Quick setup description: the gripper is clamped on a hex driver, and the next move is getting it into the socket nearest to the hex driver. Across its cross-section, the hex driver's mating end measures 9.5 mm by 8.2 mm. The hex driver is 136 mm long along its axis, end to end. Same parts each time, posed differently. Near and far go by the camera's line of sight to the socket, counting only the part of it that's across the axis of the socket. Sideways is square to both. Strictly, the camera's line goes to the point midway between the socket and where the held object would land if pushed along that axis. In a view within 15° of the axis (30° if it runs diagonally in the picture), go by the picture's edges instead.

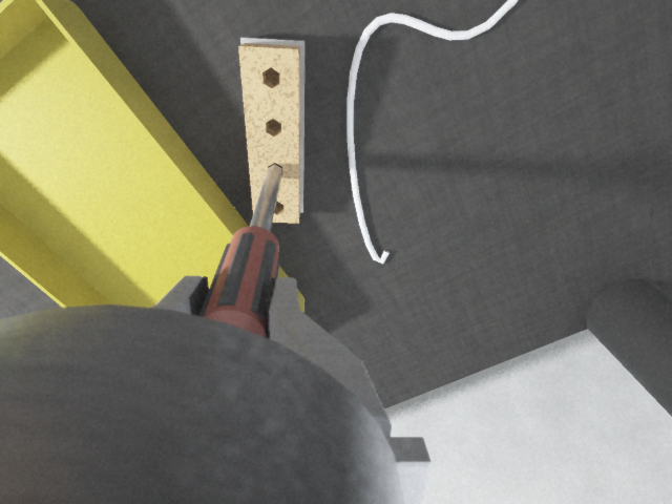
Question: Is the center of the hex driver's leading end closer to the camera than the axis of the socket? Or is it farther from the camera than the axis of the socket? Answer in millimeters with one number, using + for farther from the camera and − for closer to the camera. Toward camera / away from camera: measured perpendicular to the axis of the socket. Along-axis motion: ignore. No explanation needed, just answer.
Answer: 0.0
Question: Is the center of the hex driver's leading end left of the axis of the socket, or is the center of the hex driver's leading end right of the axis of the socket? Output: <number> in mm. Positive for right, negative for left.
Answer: 0.0
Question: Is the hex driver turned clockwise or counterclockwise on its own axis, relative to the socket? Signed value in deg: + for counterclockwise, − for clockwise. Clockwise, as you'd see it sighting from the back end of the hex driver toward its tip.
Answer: 0
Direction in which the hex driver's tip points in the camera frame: [-0.03, -0.58, 0.82]

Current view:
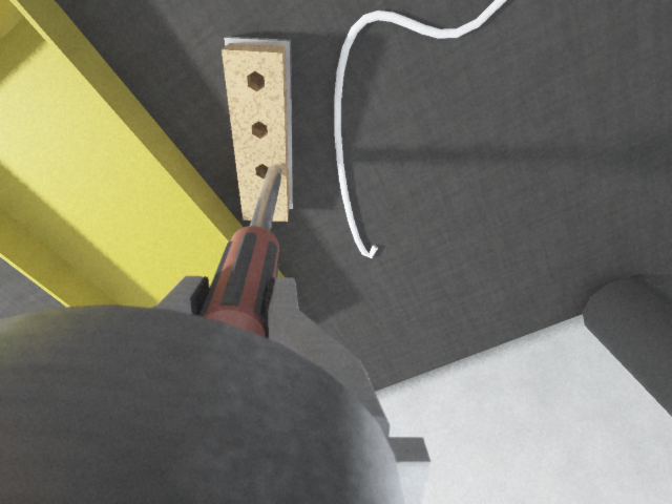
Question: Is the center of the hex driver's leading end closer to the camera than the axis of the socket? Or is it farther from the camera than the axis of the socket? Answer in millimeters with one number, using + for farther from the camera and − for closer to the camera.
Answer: -3.8
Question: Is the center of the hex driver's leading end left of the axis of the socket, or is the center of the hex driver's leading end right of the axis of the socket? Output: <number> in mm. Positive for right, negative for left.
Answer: 7.2
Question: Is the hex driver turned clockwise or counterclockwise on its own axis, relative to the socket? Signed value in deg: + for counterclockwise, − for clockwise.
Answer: -6
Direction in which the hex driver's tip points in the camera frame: [-0.03, -0.58, 0.82]

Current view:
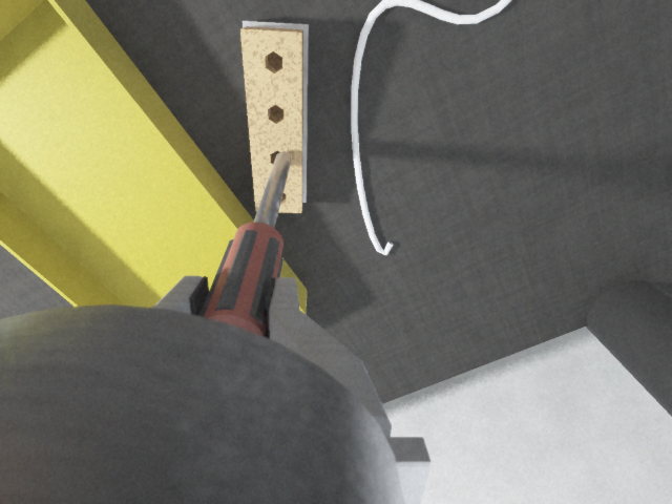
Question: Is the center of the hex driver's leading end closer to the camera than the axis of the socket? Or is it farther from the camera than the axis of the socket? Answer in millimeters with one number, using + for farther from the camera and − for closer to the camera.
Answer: -2.4
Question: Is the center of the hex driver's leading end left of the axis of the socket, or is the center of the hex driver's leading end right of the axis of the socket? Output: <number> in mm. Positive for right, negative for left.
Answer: 3.4
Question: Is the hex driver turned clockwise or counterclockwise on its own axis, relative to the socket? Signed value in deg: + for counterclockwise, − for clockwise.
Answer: 0
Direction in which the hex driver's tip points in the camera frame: [0.02, -0.64, 0.77]

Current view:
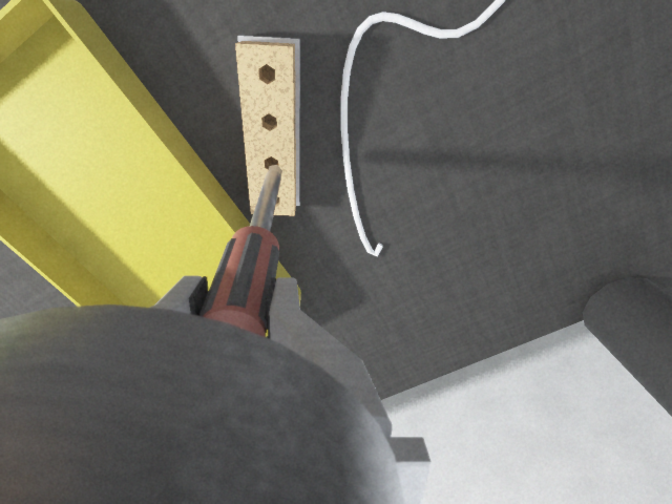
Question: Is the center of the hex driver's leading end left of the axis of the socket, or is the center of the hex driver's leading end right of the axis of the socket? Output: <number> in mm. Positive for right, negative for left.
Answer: 3.4
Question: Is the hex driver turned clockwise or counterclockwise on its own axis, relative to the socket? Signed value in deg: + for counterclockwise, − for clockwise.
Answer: -18
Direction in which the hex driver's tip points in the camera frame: [-0.03, -0.58, 0.82]

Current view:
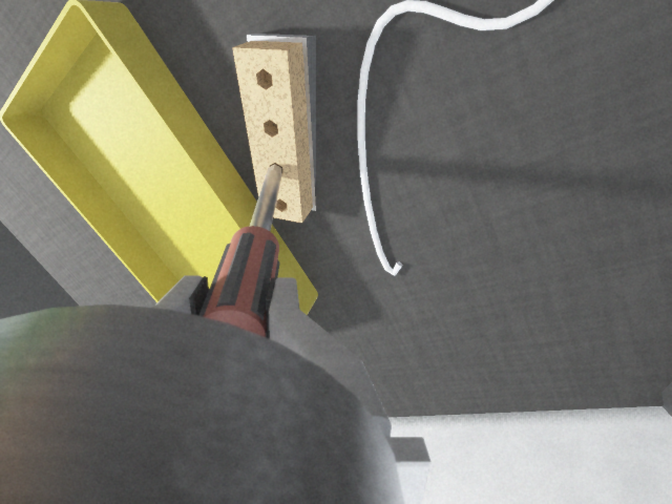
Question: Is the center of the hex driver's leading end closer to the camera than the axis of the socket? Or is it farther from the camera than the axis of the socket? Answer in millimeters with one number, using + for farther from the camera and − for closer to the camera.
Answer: 0.0
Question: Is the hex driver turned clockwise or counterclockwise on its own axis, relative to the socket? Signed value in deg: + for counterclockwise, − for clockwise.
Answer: -3
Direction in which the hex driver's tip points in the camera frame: [-0.03, -0.58, 0.82]

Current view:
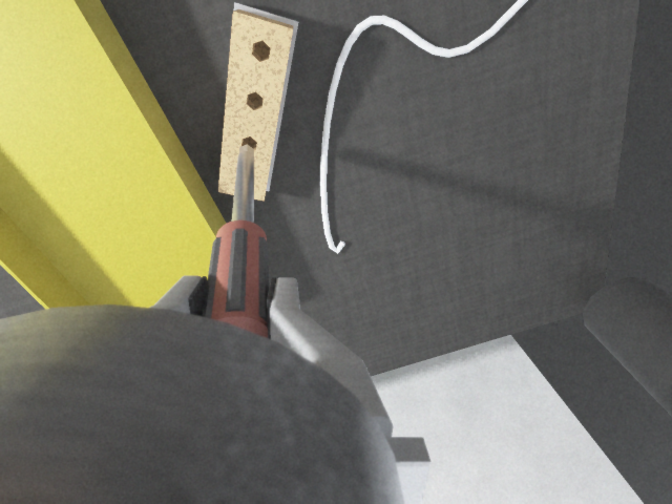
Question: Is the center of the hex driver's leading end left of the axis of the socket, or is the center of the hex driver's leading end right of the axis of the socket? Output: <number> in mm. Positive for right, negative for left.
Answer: -0.3
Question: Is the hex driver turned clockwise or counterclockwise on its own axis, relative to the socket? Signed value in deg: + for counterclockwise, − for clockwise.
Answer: 1
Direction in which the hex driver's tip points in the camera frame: [-0.15, -0.66, 0.74]

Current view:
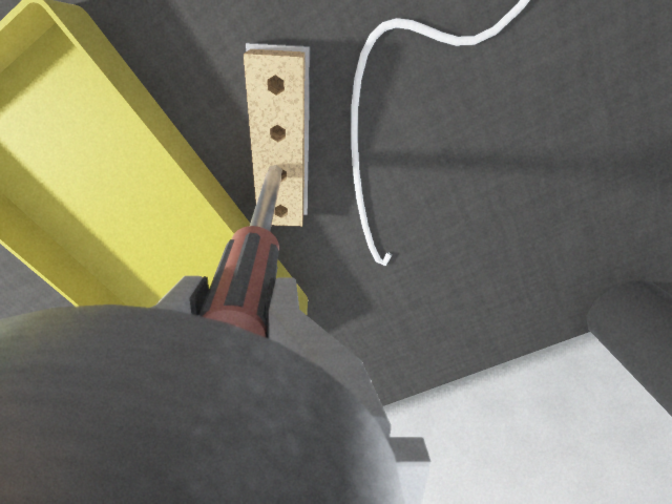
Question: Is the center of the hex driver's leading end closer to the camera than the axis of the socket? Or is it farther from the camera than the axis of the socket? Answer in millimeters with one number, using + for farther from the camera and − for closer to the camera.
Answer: -2.4
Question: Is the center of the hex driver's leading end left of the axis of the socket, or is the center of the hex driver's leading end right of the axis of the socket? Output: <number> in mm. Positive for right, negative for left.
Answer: -3.2
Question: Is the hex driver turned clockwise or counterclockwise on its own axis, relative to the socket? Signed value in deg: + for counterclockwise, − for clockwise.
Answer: -14
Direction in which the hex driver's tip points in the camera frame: [-0.03, -0.58, 0.82]

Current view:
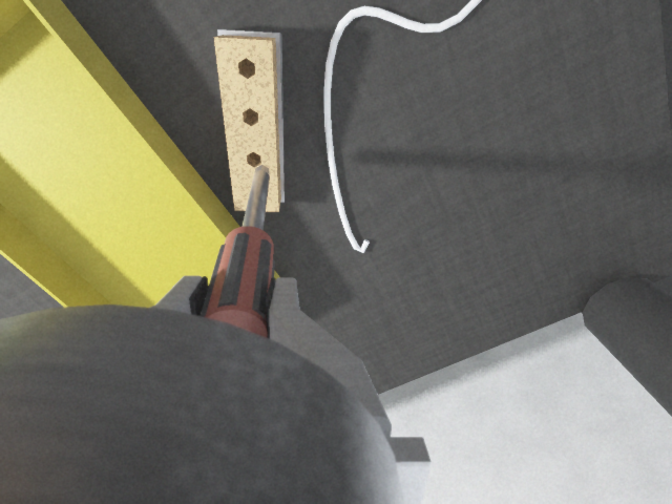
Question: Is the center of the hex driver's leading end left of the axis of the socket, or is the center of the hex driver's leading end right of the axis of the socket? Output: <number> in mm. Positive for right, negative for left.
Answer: 7.5
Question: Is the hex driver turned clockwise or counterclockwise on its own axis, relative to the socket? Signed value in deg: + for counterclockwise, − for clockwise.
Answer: 0
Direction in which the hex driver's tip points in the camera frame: [-0.09, -0.58, 0.81]
